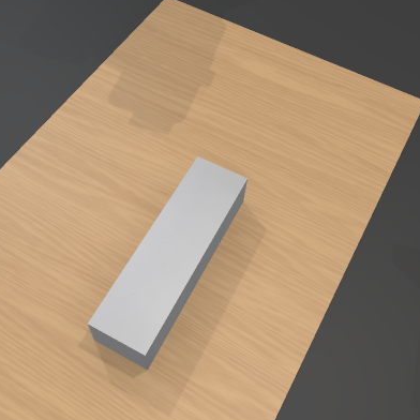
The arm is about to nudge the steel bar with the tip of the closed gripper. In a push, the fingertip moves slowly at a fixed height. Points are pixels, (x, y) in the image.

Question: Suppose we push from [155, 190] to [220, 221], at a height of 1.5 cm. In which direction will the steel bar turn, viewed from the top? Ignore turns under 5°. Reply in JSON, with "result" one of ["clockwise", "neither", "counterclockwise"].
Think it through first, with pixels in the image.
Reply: In the image, it goes mostly right.
The center of mass is at [174, 255].
The push's line passes above the center of mass.
Pushing right, above the center of mass, turns it clockwise.
Answer: {"result": "clockwise"}
